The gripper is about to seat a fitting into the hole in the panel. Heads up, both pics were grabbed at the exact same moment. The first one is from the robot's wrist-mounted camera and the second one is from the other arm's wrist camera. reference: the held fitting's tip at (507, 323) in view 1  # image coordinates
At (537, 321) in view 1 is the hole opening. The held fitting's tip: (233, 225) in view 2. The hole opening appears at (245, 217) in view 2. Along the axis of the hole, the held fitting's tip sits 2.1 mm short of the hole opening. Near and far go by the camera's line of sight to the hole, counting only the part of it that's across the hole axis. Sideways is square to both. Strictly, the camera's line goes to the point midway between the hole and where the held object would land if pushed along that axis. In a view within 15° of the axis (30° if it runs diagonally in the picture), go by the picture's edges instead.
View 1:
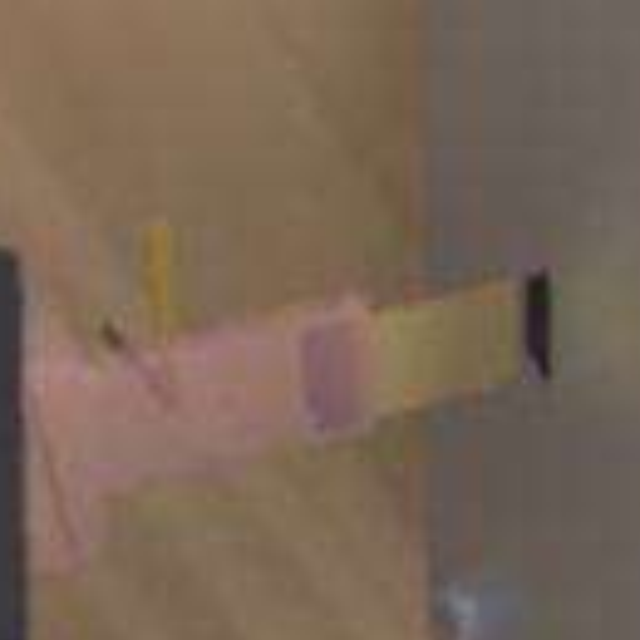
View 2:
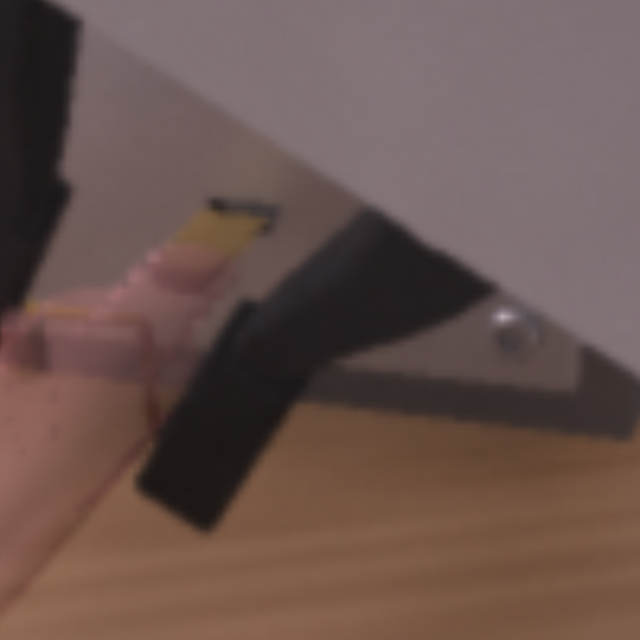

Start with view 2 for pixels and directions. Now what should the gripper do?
It's lined up and straight, so guide it straight in.
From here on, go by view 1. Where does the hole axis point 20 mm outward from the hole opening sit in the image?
(235, 398)
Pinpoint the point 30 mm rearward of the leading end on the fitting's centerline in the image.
(34, 441)
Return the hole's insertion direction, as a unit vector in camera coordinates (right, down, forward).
[0.95, -0.25, 0.19]
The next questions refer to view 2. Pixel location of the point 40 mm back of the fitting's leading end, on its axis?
(57, 413)
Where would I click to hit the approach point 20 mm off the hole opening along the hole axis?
(165, 303)
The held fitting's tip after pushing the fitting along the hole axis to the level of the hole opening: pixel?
(241, 217)
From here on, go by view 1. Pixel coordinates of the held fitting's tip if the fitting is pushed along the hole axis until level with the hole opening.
(537, 316)
